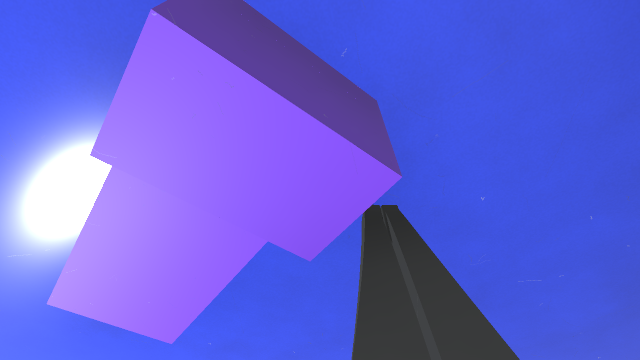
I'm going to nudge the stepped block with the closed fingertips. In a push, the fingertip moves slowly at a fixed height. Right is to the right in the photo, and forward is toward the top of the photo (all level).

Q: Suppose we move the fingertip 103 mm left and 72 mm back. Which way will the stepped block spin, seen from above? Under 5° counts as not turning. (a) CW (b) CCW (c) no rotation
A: a
